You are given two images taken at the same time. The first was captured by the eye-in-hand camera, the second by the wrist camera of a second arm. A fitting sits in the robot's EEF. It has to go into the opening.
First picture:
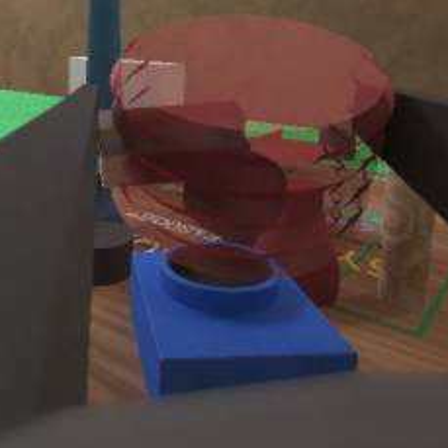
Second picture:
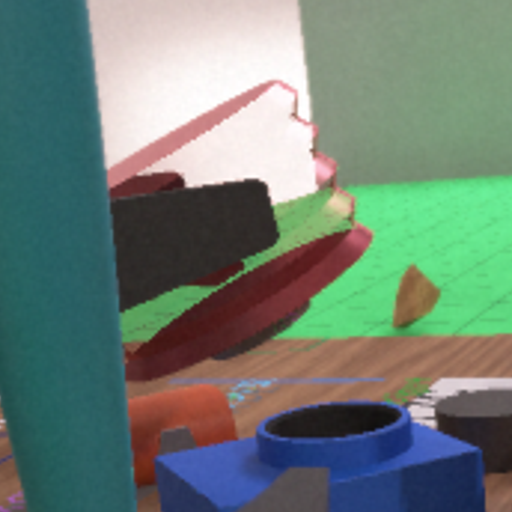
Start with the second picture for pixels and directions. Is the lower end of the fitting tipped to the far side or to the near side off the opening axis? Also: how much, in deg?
4° to the far side

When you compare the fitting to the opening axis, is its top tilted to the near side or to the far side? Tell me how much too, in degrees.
4° to the near side

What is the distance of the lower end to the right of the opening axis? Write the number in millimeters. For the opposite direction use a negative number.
-13

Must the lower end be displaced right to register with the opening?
yes

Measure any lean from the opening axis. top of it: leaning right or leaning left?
left

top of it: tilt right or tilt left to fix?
right

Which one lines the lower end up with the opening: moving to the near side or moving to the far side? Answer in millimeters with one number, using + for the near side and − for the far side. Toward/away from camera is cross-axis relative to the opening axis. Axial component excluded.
-3

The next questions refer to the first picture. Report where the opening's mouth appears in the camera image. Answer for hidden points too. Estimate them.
(219, 263)

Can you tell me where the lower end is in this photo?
(231, 205)

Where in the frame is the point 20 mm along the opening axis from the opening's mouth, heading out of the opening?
(221, 194)

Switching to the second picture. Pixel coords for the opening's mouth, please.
(333, 420)

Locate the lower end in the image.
(261, 329)

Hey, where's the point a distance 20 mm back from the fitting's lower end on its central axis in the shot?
(210, 242)

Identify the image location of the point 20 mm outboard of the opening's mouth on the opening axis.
(323, 325)

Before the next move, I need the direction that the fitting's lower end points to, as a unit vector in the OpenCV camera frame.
[0.48, 0.80, 0.37]

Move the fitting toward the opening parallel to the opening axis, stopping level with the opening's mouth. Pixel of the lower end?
(273, 430)

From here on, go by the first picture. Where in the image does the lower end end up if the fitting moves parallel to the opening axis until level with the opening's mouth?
(228, 285)

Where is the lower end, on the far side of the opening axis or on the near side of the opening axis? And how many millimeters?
13 mm to the near side

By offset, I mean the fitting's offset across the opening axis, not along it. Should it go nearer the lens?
No
